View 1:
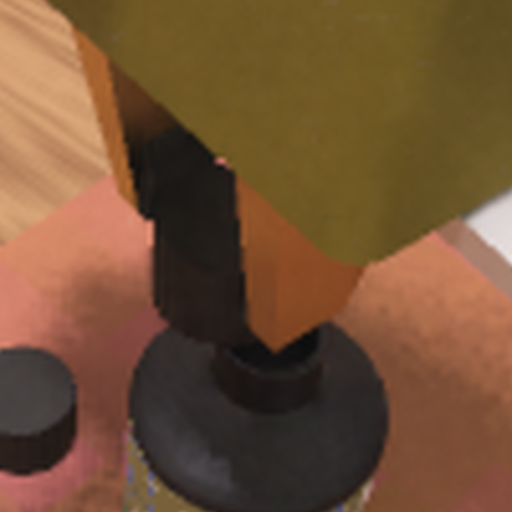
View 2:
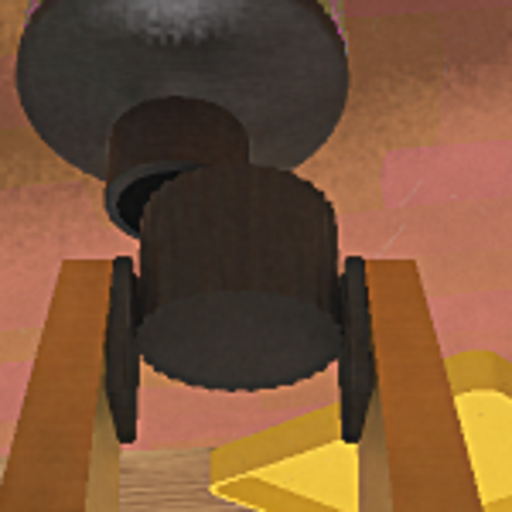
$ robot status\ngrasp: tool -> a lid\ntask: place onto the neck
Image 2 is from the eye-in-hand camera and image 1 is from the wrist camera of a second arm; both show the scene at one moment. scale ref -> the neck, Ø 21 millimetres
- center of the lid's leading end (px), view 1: (222, 289)
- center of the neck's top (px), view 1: (275, 330)
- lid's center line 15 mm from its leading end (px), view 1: (230, 232)
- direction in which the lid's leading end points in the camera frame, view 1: [-0.07, 0.59, 0.80]
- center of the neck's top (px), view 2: (176, 208)
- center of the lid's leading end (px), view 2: (238, 224)
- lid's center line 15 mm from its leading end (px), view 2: (238, 320)
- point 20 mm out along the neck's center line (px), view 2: (171, 329)
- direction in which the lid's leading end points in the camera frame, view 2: [0.00, -0.82, 0.57]
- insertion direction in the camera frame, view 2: [0.00, -0.82, 0.57]
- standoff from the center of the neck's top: 7.1 mm
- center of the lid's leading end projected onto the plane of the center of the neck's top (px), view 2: (238, 182)
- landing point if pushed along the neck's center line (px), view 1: (219, 313)
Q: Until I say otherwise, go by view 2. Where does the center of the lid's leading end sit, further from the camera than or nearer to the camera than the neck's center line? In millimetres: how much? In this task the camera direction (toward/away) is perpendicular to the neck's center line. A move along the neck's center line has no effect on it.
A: nearer, 6.4 mm
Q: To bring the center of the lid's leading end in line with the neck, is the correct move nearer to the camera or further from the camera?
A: further
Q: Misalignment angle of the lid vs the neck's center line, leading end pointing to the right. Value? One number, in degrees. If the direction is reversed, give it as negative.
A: 0
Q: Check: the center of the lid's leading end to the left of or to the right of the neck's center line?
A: right
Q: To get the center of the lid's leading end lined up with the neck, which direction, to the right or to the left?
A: left
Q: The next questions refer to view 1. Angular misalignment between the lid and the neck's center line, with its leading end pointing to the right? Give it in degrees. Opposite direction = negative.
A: 0
